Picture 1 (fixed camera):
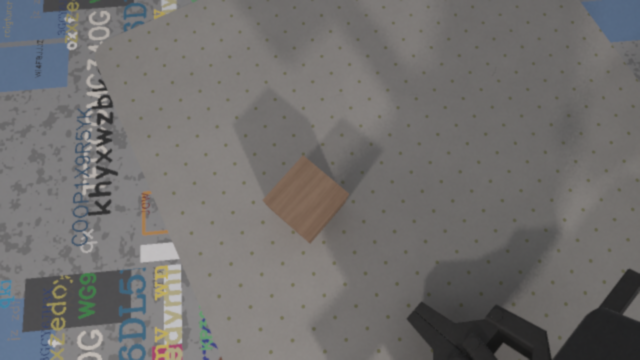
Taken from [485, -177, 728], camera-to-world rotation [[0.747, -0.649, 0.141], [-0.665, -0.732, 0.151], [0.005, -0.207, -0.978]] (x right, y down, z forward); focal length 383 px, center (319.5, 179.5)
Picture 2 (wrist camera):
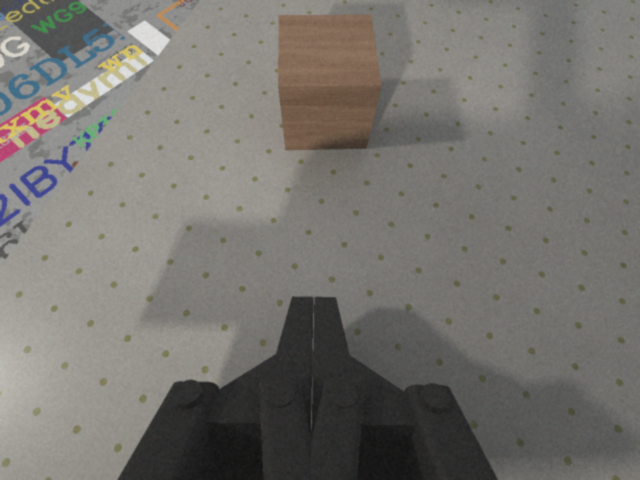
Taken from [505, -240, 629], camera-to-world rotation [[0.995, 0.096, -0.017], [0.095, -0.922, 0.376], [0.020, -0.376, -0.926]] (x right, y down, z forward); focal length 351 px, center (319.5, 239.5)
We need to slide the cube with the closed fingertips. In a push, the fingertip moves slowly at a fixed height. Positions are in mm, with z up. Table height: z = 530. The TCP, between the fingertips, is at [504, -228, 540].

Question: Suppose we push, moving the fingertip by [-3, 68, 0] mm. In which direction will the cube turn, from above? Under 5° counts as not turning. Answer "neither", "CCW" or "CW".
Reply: neither

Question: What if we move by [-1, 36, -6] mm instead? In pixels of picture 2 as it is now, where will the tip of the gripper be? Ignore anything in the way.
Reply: [322, 210]

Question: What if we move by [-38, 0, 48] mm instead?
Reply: [9, 244]
